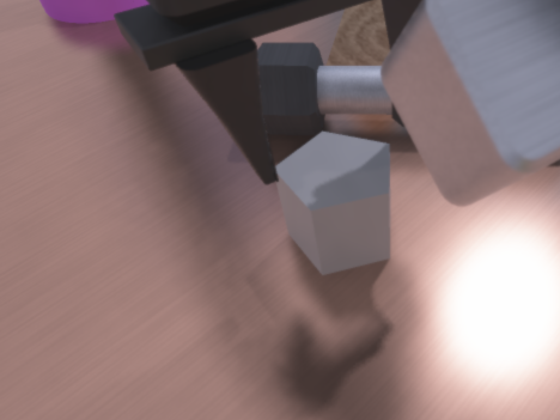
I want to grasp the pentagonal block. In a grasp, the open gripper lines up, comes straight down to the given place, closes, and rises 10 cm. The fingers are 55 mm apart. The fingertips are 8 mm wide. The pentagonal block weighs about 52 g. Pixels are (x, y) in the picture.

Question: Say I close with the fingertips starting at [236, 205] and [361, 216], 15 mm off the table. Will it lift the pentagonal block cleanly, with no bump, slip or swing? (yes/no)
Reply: no
